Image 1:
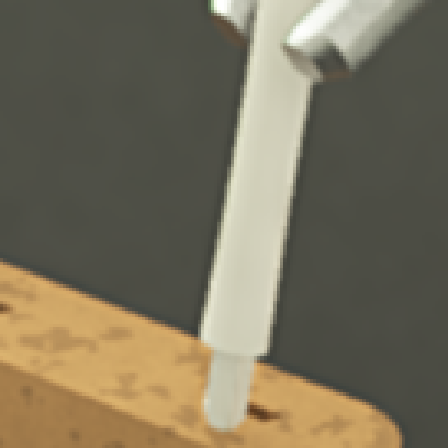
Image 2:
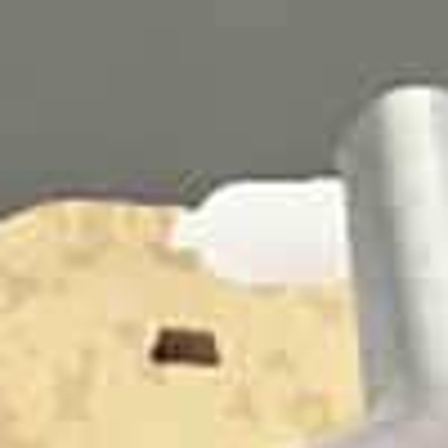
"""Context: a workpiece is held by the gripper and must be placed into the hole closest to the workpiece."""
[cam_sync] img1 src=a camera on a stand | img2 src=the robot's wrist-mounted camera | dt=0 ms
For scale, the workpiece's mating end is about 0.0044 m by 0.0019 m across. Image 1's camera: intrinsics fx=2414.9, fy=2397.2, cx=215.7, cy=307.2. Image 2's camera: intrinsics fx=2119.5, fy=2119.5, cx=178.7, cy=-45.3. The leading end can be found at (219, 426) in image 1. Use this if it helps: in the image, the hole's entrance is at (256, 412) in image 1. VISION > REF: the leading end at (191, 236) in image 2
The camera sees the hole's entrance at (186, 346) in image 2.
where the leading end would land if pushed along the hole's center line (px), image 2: (183, 240)
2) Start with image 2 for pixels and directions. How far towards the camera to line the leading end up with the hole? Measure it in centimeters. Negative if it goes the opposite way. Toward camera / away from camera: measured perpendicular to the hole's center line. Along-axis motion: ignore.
0.27
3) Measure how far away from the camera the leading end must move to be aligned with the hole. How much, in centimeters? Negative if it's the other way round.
-0.27
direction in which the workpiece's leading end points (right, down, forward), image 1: [-0.16, 0.93, 0.32]
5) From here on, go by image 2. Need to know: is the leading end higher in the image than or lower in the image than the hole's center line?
higher
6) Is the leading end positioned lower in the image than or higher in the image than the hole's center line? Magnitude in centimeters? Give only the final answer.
0.62 cm higher
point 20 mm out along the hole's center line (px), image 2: (327, 295)
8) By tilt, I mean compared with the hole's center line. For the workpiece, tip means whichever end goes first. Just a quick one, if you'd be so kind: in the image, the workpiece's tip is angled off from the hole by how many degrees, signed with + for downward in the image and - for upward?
-9°
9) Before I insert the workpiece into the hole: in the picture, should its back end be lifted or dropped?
Lifted
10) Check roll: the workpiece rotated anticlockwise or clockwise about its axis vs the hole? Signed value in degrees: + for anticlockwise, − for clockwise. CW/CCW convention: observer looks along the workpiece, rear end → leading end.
-3
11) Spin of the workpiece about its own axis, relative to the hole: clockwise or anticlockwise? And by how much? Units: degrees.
3° clockwise
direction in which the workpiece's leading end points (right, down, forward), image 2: [-0.38, 0.14, 0.92]
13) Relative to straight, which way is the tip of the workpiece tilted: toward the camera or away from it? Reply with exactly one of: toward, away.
away
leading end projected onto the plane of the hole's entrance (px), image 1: (218, 438)
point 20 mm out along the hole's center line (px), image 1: (270, 234)
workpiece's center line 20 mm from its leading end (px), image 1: (252, 236)
